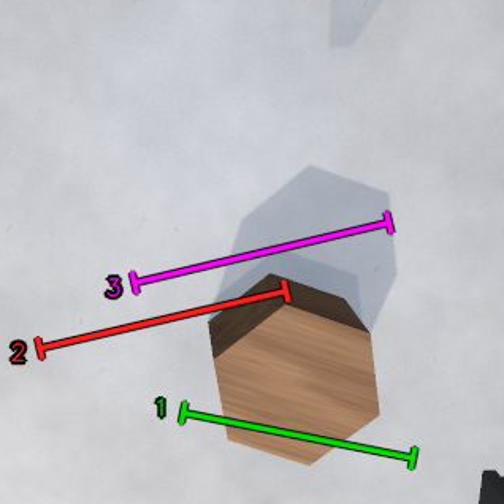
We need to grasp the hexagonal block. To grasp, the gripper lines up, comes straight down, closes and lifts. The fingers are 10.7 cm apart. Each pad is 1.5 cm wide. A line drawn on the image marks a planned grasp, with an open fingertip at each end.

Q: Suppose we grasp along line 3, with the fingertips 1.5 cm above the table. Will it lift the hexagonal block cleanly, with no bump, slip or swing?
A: No
